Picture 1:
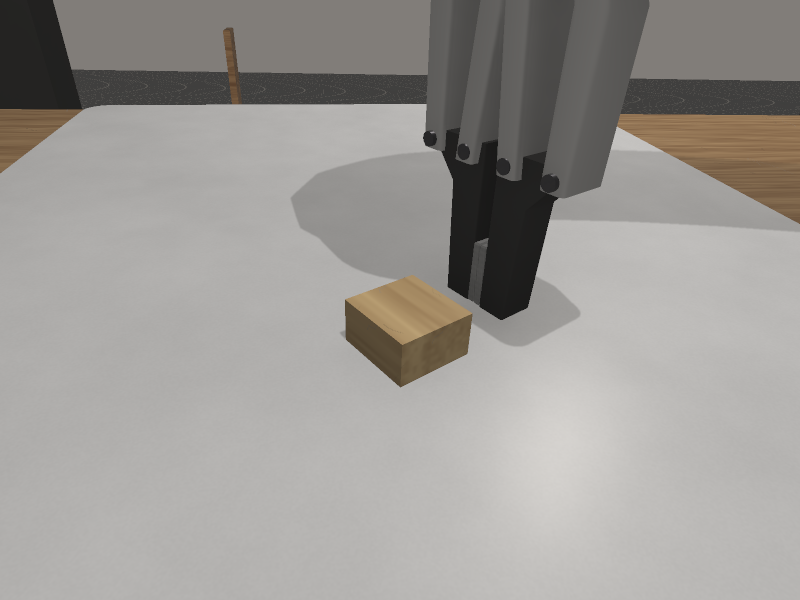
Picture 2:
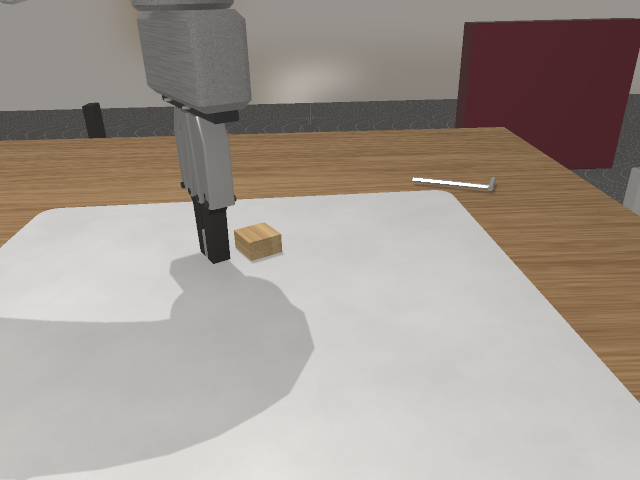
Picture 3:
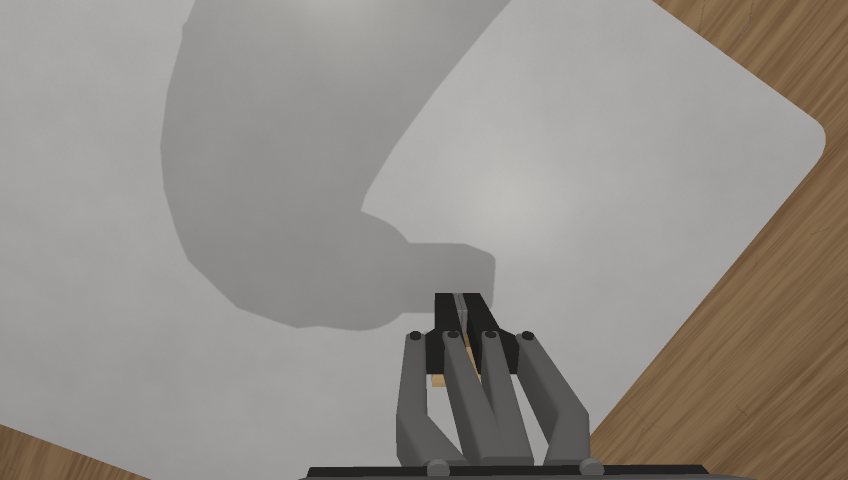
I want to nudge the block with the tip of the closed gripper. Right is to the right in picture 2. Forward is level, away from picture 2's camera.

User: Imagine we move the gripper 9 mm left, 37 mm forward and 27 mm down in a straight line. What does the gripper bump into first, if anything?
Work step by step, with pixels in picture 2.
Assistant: Path of the gripper's tip: (215, 254) to (216, 263)
Height above the table: 6 mm to -21 mm
After 10 mm, a finger hits the table at (206, 258).
Answer: The table
